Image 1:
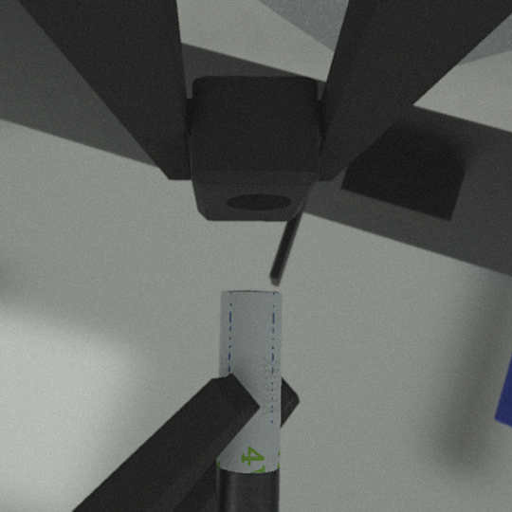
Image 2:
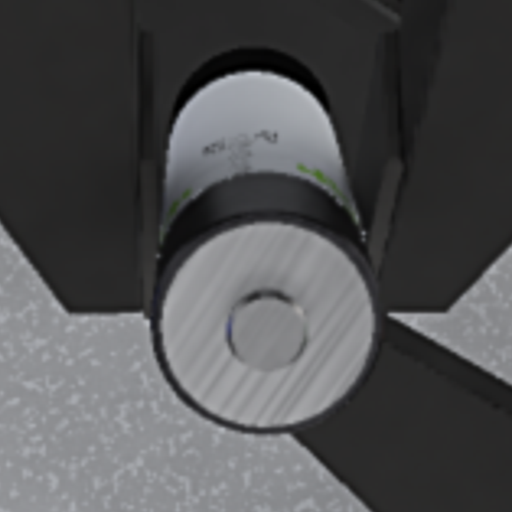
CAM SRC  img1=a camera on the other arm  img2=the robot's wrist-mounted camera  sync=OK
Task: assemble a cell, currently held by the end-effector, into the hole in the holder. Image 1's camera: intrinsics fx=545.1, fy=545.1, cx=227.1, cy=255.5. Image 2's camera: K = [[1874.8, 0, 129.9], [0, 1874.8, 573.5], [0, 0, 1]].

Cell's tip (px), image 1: (251, 291)
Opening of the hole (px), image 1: (258, 202)
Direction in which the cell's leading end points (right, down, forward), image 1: [0.02, -0.99, 0.12]
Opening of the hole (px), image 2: (251, 130)
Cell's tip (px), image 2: (252, 156)
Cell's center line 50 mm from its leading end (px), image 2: (267, 327)
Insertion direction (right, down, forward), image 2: [0.02, -0.44, 0.90]
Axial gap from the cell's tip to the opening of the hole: 2.09 cm
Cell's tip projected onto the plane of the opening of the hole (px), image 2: (243, 104)
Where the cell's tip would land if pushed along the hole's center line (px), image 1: (251, 204)
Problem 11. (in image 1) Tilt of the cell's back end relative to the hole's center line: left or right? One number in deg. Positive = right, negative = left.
-1
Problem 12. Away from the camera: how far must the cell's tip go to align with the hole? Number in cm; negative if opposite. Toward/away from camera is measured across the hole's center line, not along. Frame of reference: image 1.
-0.19
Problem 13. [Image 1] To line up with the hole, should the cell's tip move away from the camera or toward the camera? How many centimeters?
Toward, 0.19 cm
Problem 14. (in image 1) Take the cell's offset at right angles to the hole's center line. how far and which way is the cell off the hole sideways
1.8 mm left
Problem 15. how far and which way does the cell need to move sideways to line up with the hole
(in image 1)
1.8 mm right
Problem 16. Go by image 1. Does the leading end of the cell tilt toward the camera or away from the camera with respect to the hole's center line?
Toward
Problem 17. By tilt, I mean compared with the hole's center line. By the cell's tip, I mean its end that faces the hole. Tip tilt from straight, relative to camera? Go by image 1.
2° toward the camera.
